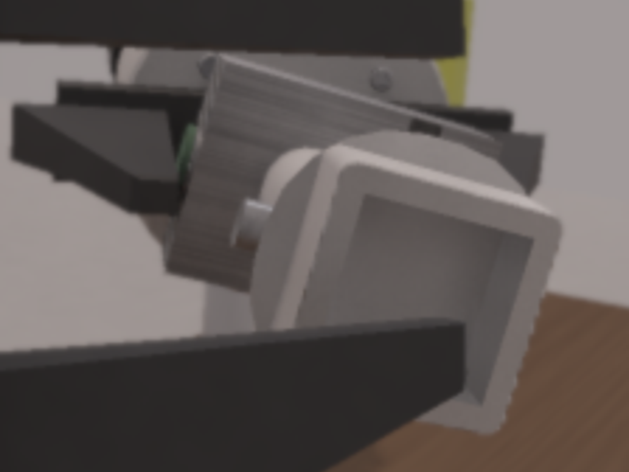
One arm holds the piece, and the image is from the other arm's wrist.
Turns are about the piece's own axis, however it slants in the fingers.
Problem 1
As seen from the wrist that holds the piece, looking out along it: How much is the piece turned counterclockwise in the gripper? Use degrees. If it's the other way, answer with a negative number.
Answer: 12
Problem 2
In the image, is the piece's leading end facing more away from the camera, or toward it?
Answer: toward
